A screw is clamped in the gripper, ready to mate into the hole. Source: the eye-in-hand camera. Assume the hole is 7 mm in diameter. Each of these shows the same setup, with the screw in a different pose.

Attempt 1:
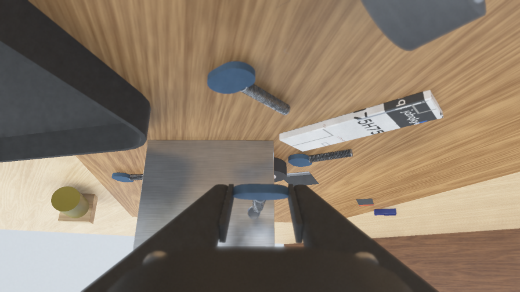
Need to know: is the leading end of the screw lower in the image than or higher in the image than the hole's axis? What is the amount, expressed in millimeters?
1.2 mm lower

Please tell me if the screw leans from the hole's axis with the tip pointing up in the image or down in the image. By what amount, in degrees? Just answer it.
1° up

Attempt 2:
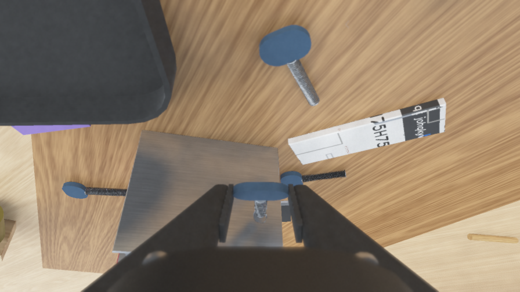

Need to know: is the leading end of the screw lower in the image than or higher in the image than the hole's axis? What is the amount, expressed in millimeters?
1.6 mm lower

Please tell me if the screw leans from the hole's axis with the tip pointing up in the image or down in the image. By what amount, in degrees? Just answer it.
10° up
